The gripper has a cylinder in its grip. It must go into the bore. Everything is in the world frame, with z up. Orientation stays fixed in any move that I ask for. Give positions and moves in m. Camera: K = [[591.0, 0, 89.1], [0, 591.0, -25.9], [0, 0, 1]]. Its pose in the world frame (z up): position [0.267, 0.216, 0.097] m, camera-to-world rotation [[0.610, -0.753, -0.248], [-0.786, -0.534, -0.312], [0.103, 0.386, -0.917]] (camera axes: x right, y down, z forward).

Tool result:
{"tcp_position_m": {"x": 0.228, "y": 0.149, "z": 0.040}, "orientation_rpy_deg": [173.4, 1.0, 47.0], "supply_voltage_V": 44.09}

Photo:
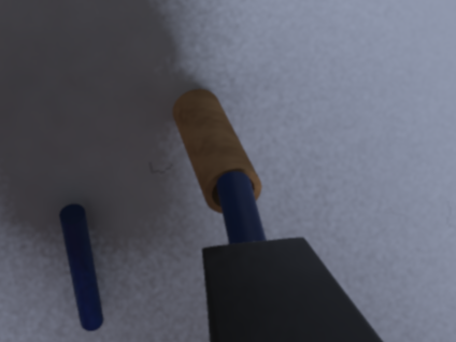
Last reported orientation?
[173.4, 1.0, 47.0]
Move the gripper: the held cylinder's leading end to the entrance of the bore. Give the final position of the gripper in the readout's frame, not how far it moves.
{"x": 0.226, "y": 0.147, "z": 0.039}
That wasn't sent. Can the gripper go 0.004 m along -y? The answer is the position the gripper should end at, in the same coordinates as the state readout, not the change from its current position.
{"x": 0.228, "y": 0.145, "z": 0.040}
